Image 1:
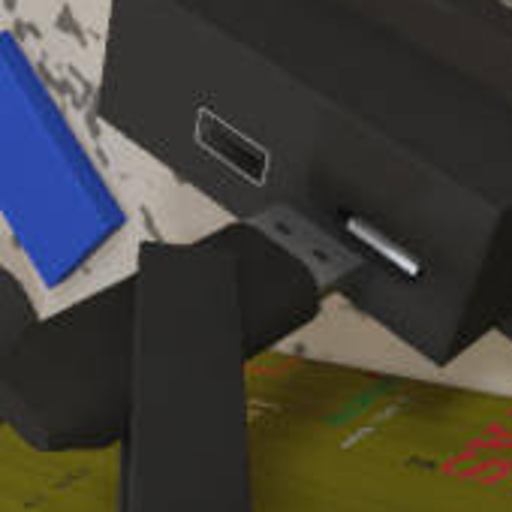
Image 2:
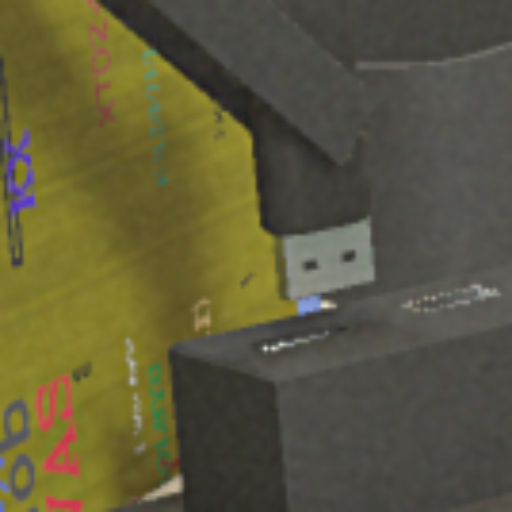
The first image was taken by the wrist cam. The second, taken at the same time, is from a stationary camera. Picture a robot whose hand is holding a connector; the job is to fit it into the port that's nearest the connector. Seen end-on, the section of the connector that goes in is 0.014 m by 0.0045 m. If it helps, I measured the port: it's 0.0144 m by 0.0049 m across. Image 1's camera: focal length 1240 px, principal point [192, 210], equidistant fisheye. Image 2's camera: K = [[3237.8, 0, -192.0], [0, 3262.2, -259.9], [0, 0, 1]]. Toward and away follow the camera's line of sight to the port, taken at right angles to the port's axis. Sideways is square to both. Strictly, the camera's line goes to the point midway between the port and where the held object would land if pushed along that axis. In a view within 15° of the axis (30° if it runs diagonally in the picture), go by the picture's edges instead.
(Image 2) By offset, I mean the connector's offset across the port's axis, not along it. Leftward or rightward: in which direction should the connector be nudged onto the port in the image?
Leftward
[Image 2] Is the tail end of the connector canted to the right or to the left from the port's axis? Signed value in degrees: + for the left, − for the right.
0
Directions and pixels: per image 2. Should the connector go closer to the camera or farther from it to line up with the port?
Closer
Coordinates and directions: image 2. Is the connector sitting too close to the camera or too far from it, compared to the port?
Too far
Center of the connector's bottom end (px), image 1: [319, 243]
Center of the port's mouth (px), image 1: [377, 249]
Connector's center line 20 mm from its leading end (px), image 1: [209, 306]
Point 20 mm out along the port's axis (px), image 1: [273, 313]
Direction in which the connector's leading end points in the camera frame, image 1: [0.70, -0.35, 0.62]
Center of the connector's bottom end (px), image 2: [323, 289]
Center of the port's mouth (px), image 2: [295, 337]
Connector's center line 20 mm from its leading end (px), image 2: [308, 143]
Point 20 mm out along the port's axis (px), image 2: [280, 189]
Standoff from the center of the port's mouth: 5 mm
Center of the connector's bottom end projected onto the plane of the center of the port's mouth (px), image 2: [327, 329]
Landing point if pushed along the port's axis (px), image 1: [346, 228]
